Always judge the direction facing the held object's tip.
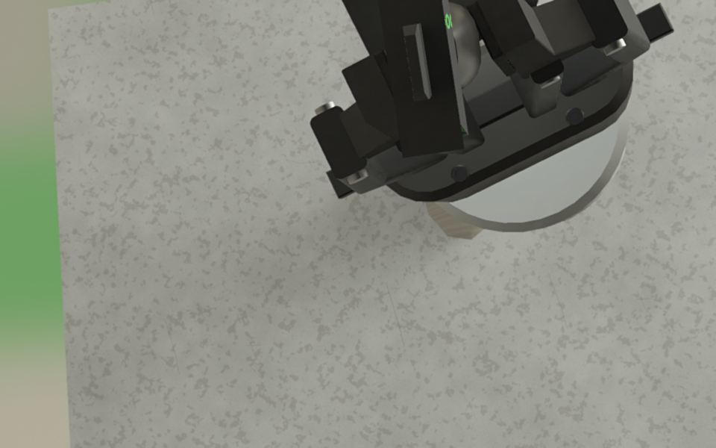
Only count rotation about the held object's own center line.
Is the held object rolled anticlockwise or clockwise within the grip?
Clockwise
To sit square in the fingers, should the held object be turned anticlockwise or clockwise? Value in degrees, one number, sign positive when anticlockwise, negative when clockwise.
18.2
